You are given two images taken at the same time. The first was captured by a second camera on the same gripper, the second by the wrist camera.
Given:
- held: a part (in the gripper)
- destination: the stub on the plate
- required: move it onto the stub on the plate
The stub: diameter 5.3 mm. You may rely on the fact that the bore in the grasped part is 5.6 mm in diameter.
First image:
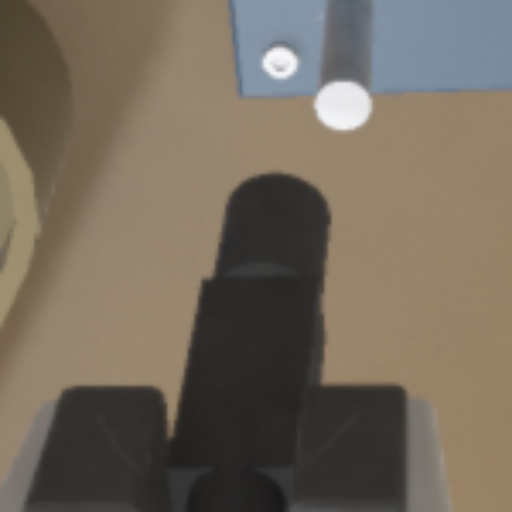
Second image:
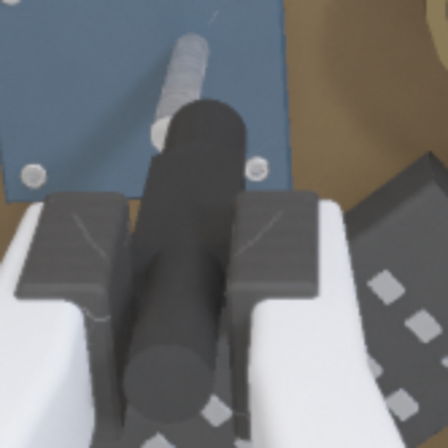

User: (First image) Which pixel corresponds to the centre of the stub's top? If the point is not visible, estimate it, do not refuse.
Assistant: (343, 105)
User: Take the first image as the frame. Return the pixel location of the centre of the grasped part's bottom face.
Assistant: (278, 214)
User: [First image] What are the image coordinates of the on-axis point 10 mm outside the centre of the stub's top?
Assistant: (339, 158)
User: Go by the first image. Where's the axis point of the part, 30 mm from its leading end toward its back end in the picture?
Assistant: (246, 436)
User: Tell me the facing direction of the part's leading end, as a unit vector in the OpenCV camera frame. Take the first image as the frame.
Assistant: [0.03, -0.60, 0.80]
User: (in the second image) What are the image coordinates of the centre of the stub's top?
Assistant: (170, 135)
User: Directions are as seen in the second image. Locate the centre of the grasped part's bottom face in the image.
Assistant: (207, 136)
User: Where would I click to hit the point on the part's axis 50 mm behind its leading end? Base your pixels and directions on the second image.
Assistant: (174, 346)
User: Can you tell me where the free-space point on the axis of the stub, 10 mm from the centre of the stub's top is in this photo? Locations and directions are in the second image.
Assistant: (162, 169)
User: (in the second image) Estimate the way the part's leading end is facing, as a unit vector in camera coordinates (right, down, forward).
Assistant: [-0.01, -0.32, 0.95]
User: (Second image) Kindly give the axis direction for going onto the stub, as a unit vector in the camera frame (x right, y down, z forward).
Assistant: [0.01, -0.38, 0.93]
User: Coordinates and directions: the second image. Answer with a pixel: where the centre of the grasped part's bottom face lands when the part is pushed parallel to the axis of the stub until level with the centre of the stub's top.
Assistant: (213, 99)
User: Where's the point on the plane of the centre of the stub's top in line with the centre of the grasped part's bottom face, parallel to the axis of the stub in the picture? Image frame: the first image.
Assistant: (285, 152)
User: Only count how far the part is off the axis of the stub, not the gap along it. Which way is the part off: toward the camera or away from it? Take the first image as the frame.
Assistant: Away from the camera, 6 mm.
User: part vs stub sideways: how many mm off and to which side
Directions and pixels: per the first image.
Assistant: 5 mm, left
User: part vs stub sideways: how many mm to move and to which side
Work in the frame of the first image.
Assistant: 5 mm, right
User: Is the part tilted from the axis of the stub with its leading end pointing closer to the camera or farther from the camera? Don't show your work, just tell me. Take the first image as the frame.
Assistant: Closer
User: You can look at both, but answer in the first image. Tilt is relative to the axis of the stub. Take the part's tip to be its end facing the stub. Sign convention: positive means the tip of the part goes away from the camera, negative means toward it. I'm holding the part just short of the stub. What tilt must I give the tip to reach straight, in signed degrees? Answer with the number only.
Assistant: 3.5
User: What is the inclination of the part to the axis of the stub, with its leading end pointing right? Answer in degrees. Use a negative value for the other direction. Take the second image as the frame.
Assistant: -0.5
